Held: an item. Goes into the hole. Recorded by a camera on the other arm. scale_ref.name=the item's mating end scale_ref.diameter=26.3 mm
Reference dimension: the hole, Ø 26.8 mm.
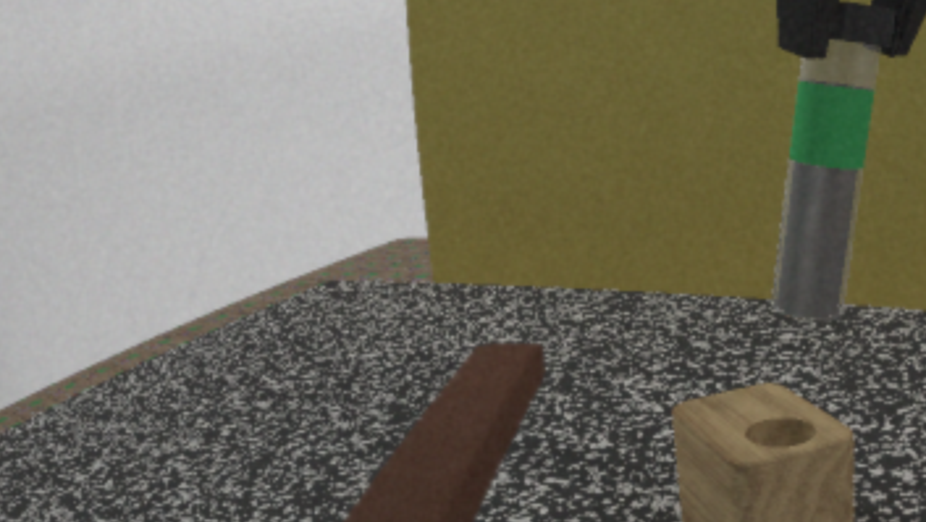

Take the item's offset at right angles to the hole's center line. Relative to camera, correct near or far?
Near
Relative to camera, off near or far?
Far
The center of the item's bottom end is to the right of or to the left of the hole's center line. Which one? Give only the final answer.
Right
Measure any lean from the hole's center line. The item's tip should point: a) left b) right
b
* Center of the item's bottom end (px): (806, 311)
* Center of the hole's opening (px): (780, 432)
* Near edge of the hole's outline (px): (780, 447)
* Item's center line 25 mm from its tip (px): (815, 245)
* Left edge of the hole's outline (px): (745, 433)
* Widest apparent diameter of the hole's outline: 71 px
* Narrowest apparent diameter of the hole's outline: 29 px
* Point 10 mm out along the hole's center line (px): (779, 407)
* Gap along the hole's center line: 44.4 mm
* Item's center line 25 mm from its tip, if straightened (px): (805, 244)
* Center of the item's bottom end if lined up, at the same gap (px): (776, 318)
